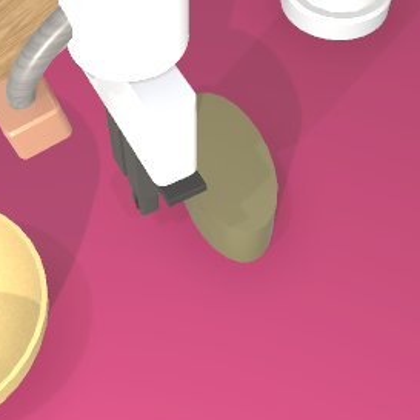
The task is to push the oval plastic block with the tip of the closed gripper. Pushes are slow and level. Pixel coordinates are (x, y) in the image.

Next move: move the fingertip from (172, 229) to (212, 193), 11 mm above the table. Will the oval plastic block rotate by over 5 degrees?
No.
